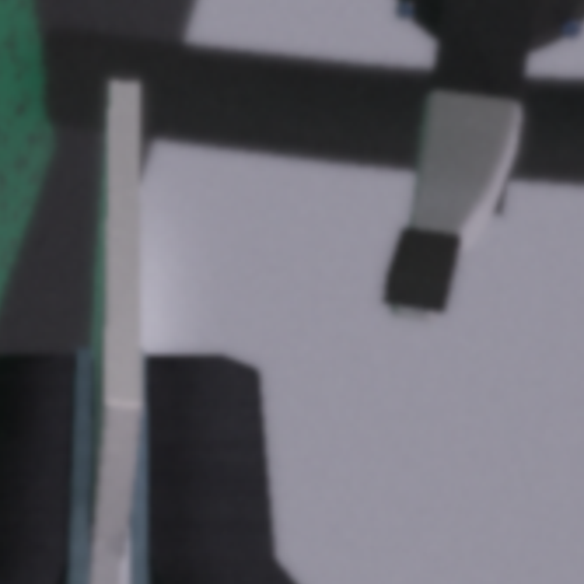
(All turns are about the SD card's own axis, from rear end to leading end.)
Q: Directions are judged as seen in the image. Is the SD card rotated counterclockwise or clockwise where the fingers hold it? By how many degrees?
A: clockwise, 4 deg
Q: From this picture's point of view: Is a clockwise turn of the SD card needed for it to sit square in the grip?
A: no
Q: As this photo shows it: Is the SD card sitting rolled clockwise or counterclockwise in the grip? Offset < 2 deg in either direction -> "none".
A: clockwise
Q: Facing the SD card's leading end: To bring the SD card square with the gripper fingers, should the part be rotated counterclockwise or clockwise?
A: clockwise
